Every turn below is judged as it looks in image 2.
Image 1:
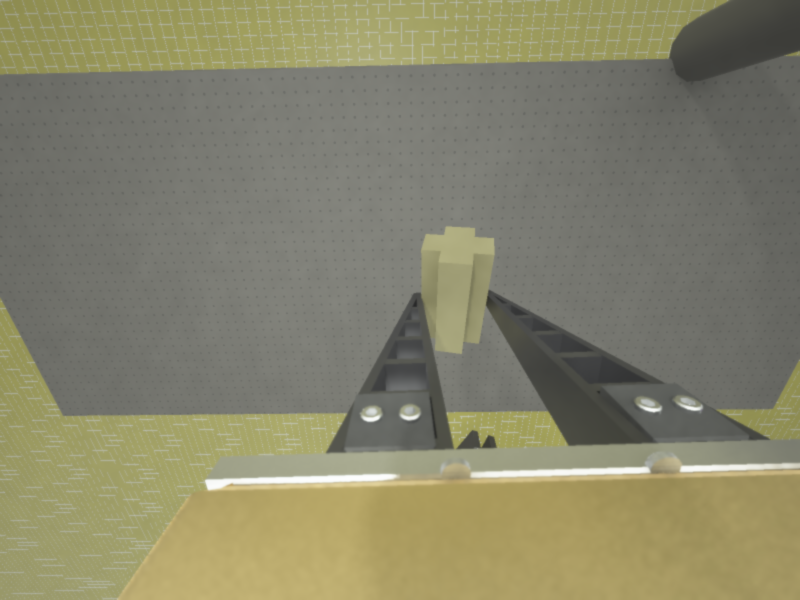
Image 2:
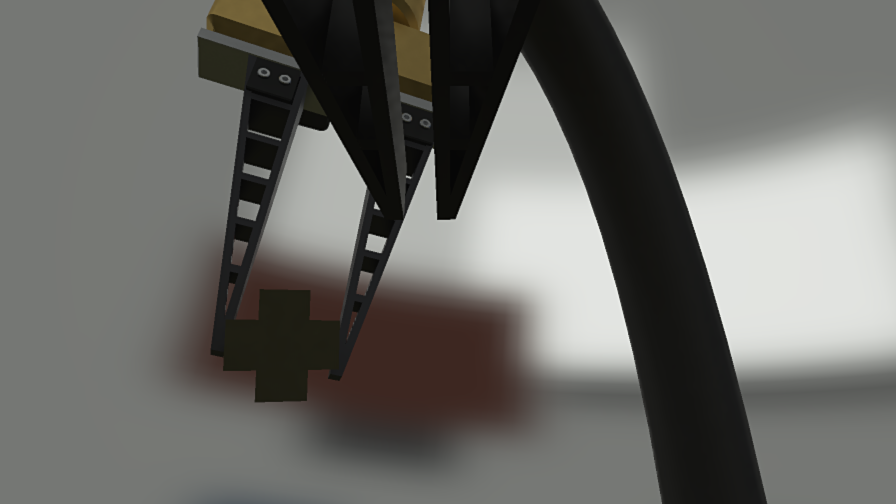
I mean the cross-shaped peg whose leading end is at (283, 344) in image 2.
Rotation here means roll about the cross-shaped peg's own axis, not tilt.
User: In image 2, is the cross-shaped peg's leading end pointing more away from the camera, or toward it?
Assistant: toward

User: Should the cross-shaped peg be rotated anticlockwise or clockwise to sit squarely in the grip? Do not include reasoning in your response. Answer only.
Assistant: clockwise

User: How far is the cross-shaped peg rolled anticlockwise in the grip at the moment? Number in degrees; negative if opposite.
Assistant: 12
